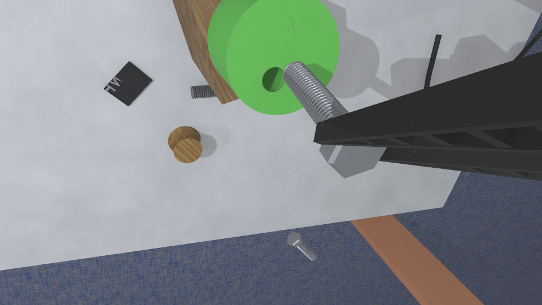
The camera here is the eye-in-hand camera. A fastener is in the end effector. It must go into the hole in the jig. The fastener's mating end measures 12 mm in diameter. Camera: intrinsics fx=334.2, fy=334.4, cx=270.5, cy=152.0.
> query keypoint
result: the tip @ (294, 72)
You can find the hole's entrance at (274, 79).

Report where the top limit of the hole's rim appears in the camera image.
(274, 67)
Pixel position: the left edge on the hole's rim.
(262, 81)
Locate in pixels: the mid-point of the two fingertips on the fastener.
(345, 142)
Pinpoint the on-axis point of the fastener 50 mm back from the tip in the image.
(342, 132)
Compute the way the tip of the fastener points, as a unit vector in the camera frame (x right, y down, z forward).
[-0.27, -0.59, 0.76]
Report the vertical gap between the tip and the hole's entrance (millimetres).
17.2 mm
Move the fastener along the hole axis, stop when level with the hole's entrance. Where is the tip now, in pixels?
(280, 62)
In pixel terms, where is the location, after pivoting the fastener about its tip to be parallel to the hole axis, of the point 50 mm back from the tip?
(357, 117)
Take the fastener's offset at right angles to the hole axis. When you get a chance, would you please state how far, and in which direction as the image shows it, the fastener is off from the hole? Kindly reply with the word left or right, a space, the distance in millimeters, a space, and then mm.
right 3.2 mm
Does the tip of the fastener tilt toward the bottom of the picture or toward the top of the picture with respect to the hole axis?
Up
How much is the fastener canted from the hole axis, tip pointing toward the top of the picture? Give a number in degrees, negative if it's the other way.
+5.8
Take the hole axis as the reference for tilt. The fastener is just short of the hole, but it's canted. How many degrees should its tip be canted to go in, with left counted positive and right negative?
+5.3°
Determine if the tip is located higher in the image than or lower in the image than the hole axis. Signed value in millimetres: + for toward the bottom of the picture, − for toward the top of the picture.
-8.5
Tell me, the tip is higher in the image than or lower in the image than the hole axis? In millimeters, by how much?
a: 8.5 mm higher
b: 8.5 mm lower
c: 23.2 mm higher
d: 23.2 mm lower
a
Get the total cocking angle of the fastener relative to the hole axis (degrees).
7.8°
